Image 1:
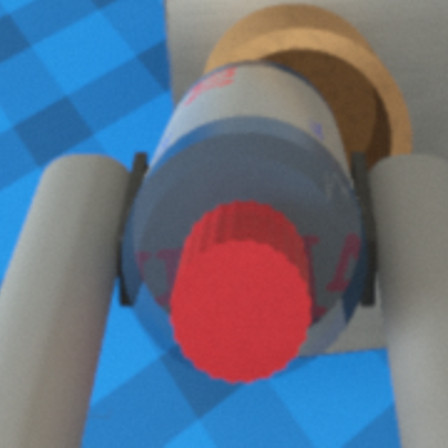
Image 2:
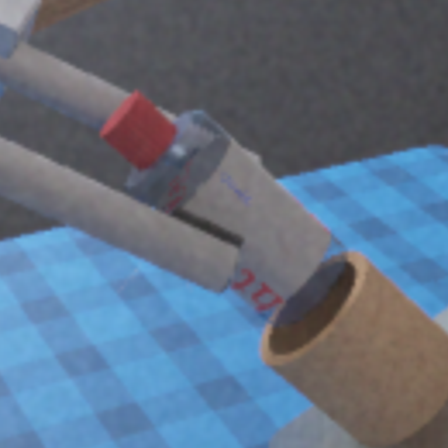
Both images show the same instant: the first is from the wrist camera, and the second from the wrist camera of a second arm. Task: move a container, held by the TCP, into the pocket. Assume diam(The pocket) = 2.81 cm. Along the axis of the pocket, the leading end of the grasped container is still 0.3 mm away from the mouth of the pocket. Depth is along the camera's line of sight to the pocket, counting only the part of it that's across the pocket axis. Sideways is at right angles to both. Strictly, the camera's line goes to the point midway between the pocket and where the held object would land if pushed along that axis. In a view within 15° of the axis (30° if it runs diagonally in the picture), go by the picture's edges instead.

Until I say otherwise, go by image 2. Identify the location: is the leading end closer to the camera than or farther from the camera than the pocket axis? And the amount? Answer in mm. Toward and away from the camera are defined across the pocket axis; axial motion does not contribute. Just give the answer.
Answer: Farther, 6.4 mm
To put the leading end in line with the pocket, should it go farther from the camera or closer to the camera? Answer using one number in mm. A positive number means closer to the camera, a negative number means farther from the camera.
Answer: 6.4
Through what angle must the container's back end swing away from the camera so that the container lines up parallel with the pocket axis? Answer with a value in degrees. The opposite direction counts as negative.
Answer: -1
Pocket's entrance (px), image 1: [300, 140]
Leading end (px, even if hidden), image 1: [253, 142]
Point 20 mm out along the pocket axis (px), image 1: [307, 177]
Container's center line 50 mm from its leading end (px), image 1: [244, 260]
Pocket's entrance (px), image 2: [310, 307]
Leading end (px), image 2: [311, 289]
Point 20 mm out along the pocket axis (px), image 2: [251, 255]
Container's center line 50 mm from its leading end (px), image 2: [161, 152]
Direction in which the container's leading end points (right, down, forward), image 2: [0.74, 0.58, 0.34]
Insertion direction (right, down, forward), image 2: [0.75, 0.56, 0.34]
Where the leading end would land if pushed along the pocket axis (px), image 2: [312, 290]
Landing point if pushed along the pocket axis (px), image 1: [253, 141]
